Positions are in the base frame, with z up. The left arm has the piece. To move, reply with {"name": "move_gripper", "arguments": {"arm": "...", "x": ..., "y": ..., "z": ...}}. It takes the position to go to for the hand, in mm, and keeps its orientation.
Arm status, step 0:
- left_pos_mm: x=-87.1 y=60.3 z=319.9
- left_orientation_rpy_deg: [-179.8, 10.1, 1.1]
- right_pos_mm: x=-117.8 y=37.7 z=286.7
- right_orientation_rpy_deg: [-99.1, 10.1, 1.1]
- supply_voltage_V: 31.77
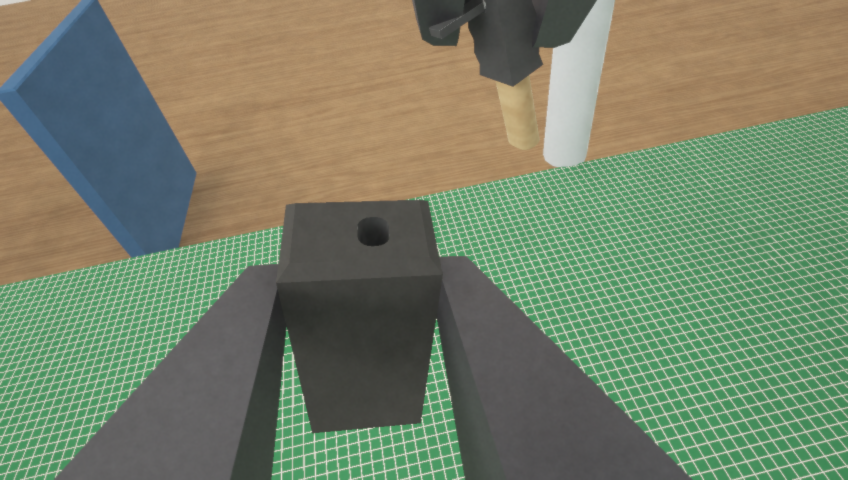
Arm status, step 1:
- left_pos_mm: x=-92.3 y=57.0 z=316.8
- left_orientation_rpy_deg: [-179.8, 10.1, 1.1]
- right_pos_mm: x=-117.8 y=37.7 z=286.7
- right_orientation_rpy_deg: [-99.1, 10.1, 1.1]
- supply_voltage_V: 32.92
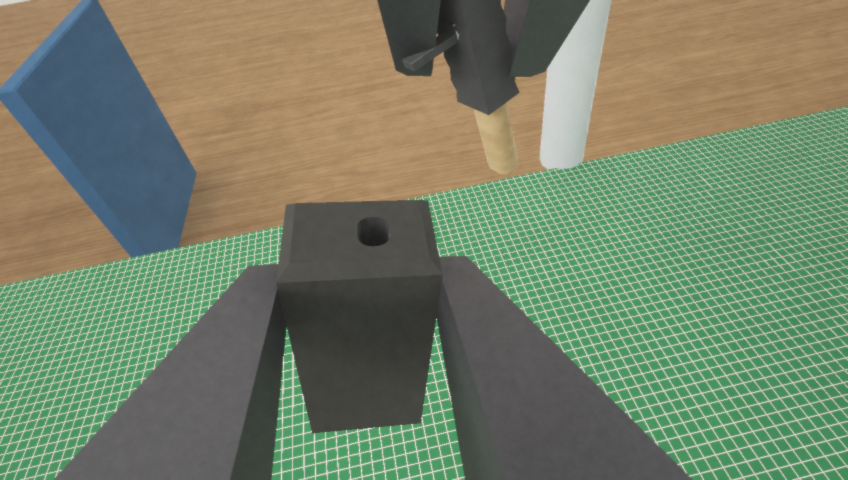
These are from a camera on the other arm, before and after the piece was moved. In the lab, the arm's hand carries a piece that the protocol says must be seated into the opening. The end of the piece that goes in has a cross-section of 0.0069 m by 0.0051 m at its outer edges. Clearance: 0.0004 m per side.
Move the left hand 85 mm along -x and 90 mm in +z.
{"name": "move_gripper", "arguments": {"arm": "left", "x": -177.3, "y": 57.0, "z": 406.8}}
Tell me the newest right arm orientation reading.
[-99.1, 10.1, 1.1]
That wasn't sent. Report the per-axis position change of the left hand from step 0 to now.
x=-5.2 y=-3.3 z=-3.1
